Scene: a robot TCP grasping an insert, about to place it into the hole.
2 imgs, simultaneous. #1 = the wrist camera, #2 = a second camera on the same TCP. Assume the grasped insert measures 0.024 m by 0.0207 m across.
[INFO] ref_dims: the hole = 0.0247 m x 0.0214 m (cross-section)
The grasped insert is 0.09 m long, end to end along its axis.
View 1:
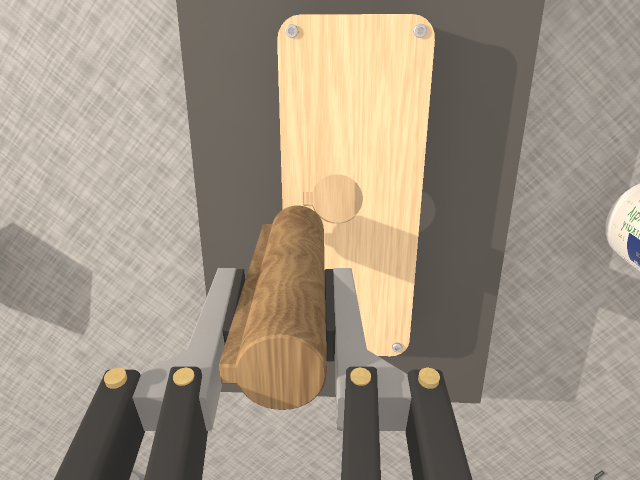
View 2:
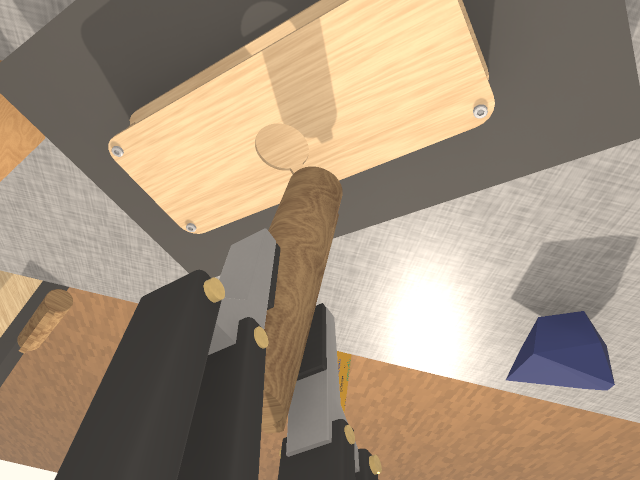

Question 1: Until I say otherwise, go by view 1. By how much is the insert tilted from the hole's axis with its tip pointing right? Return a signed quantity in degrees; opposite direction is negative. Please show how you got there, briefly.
Tip at (297, 229)
50 mm back along its center line: (290, 289)
If it were straight, that would be at (279, 289)
The difference has a component of 11.1 px right
At about 3.33 px/mm, that's 11.1 / 3.33 = 3.3 mm
Its tail end leans asin(3.3 / 50) = 4° that way, so its tip points left
Final answer: -4

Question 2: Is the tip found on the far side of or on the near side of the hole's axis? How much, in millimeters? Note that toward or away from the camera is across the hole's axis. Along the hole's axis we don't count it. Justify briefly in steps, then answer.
View 1: tip at (297, 229), hole at (337, 199)
View 2: tip at (315, 189), hole at (281, 147)
Let g be the gap along the axis, d the offset away from view 1's camera, and s the offset to the right in view 1
s ≈ -12.9 mm
In view 1 it looks 13.6 mm out along the axis: 0.3 g + 0.95 d + 0.1 s = 13.6
In view 2 it looks 9.6 mm out along the axis: 0.59 g - 0.52 d - 0.62 s = 9.6
Solving: g = 12.9 mm, d = 11.6 mm
Final answer: far side, 11.6 mm

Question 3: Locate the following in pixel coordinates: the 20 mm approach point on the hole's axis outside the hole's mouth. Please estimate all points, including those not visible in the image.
(335, 215)

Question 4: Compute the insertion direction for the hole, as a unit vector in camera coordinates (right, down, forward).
[0.07, -0.38, 0.92]

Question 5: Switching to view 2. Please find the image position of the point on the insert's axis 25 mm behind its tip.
(301, 231)

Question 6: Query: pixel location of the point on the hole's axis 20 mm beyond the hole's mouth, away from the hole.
(270, 178)

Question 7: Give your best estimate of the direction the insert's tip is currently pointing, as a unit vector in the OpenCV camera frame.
[0.18, -0.64, 0.74]

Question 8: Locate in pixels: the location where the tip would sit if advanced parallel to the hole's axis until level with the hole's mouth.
(320, 169)

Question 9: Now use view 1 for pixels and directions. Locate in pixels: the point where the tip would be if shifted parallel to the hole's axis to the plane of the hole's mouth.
(301, 218)
